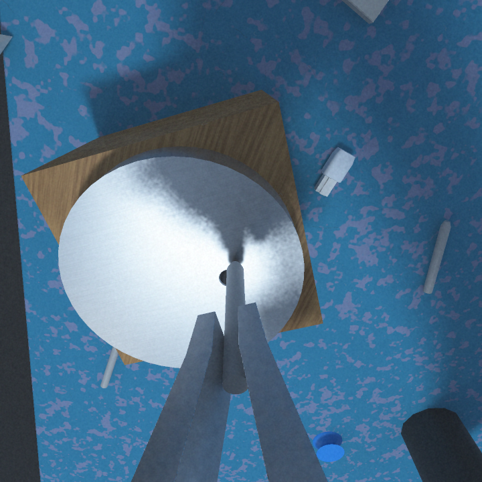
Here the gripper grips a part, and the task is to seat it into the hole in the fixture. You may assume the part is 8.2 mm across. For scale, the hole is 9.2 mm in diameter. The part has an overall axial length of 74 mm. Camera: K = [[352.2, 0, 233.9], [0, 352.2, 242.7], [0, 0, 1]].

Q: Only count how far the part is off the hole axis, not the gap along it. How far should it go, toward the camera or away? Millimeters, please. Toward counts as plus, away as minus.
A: -9 mm
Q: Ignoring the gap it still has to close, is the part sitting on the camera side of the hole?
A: Yes
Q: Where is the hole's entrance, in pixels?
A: [228, 278]
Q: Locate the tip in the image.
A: [235, 265]
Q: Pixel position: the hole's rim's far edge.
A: [228, 285]
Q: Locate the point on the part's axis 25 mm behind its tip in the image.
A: [235, 294]
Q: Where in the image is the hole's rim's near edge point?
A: [228, 270]
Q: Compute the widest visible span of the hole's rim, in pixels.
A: 18
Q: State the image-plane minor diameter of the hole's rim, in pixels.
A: 15
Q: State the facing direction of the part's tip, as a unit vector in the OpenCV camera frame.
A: [0.00, -0.44, 0.90]
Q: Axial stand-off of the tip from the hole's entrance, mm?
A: 2 mm
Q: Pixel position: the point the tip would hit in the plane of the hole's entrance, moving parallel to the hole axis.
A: [235, 262]
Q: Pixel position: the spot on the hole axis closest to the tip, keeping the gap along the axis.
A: [228, 280]
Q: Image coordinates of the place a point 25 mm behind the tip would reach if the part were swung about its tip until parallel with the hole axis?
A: [235, 294]
